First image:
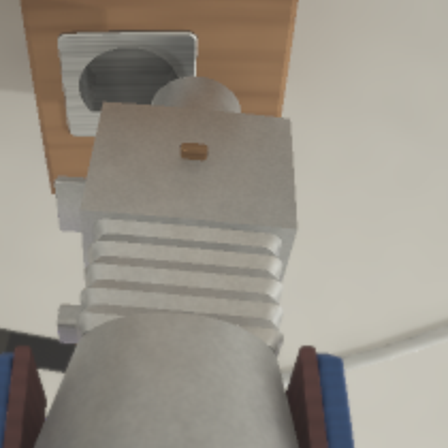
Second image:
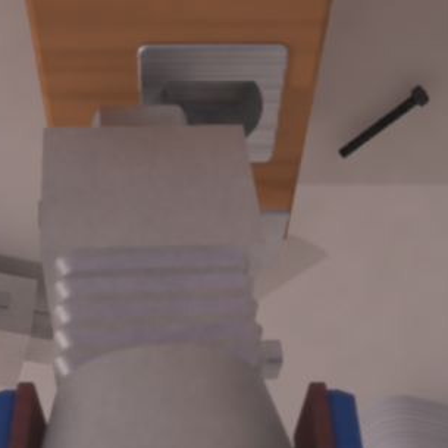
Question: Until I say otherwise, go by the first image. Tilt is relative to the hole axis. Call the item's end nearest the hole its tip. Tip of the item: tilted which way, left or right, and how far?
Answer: 4° to the right
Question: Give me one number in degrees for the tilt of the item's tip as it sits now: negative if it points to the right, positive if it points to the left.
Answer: -4°
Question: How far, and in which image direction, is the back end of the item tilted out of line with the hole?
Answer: 4° to the left
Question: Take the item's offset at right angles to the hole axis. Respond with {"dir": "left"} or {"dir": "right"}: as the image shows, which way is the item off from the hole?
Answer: {"dir": "right"}
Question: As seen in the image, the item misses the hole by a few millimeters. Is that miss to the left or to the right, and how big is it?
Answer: To the right, 13.3 mm
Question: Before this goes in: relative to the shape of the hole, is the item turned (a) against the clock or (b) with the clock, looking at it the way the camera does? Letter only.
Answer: b
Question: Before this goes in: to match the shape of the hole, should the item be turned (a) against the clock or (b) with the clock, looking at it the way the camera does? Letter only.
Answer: a
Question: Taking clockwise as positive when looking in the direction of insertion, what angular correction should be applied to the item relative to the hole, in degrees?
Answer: -3°
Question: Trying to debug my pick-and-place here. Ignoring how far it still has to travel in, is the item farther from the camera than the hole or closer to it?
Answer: Farther
